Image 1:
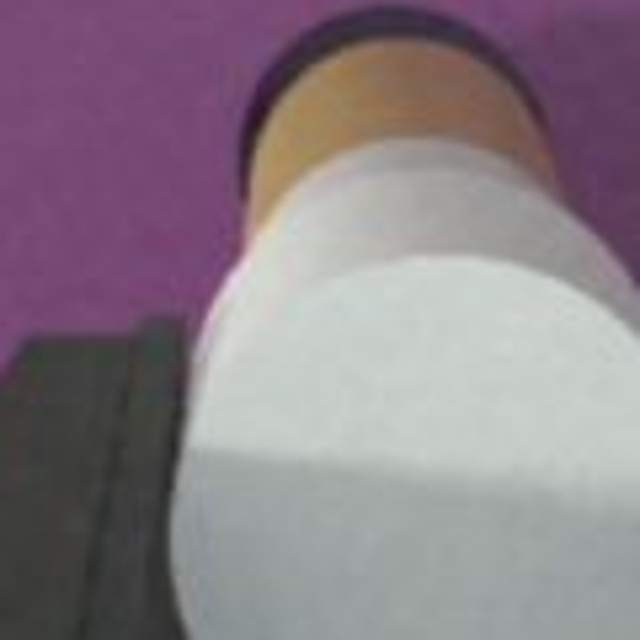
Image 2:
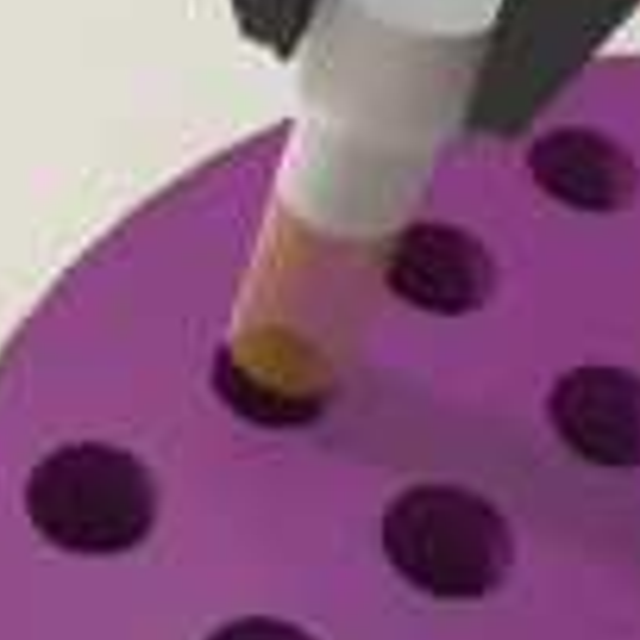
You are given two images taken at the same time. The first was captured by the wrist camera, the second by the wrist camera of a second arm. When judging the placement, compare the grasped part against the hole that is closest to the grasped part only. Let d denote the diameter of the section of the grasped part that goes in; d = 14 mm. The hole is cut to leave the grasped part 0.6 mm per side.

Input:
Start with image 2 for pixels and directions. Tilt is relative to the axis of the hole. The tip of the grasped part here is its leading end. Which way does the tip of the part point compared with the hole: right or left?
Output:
Left
